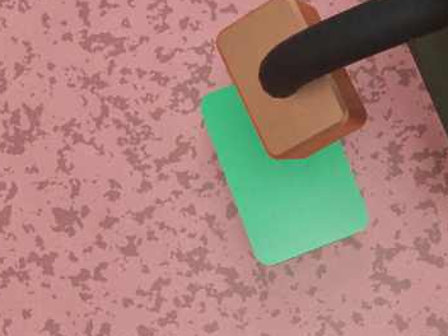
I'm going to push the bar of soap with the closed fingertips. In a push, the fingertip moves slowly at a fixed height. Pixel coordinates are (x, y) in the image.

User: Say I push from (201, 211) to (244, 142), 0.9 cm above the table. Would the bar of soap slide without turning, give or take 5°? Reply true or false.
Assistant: false
